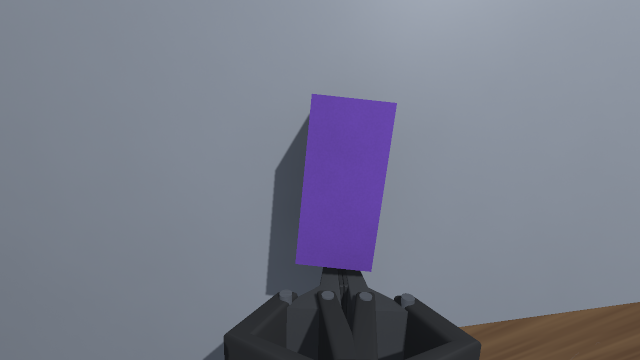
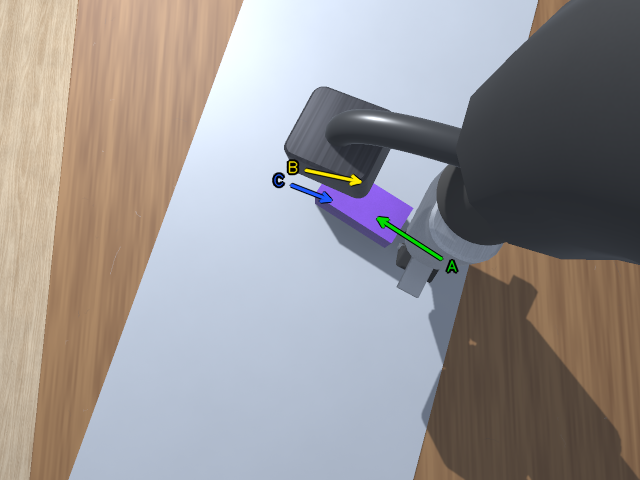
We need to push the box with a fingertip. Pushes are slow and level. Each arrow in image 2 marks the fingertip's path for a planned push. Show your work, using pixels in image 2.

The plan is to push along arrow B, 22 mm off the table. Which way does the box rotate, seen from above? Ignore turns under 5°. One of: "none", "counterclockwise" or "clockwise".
Center of mass: (361, 205)
Path: (306, 170) to (359, 181)
Looking along the push, its line passes 17 mm left of the center of mass.
Pushing on the left turns it clockwise.
Answer: clockwise
